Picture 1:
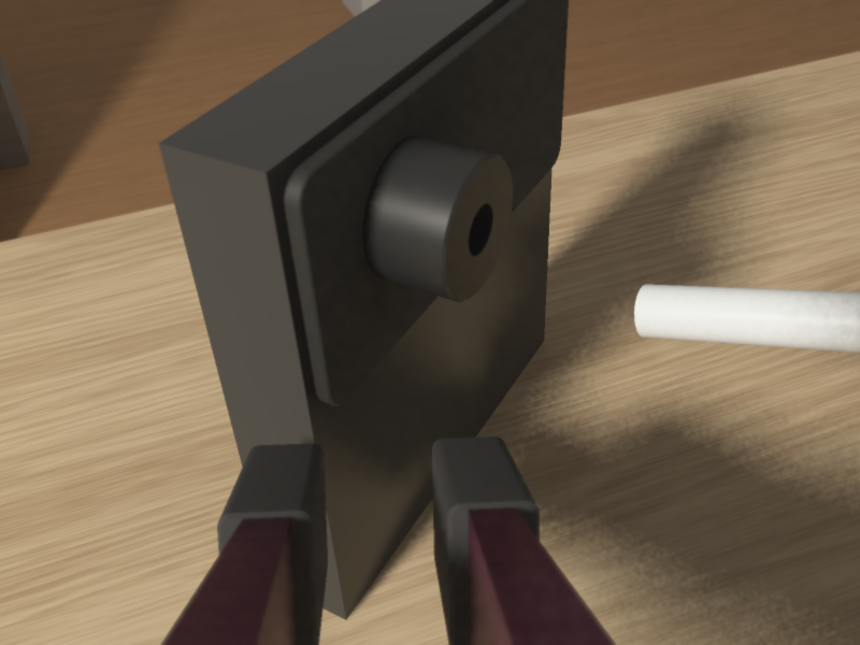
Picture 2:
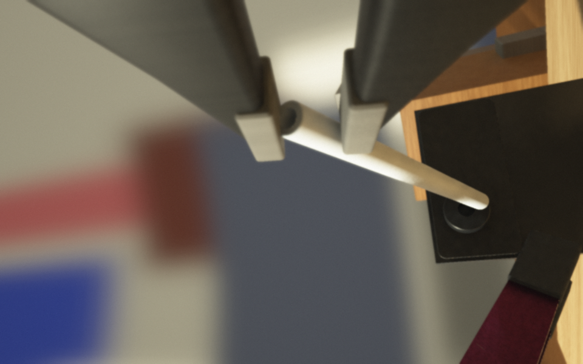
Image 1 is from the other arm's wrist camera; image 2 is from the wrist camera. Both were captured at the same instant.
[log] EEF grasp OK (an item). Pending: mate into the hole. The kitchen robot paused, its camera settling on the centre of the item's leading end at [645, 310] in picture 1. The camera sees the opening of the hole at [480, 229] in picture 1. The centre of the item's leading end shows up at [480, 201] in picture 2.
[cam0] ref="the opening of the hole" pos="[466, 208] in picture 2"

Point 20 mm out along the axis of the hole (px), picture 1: [613, 266]
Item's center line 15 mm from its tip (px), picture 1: [758, 317]
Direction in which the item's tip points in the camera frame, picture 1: [-0.81, -0.06, 0.58]
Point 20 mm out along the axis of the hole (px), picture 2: [467, 201]
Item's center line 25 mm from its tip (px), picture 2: [463, 193]
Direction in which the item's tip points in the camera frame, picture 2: [0.62, 0.15, 0.77]
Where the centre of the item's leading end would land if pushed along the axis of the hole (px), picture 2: [477, 209]
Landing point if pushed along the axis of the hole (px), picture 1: [477, 261]

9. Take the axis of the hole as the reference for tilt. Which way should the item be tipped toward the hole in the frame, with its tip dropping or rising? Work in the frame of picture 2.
dropping

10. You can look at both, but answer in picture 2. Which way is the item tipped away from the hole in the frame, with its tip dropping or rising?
rising

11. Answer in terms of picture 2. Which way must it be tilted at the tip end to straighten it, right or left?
left

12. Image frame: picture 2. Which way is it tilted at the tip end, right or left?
right

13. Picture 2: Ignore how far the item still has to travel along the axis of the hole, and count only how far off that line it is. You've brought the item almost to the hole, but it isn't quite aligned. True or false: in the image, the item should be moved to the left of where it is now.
True

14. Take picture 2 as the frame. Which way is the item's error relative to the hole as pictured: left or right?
Right

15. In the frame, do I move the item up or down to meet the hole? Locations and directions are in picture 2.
up

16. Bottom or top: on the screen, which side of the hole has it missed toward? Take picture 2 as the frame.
bottom

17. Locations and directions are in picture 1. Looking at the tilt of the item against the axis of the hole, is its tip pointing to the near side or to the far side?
Far side
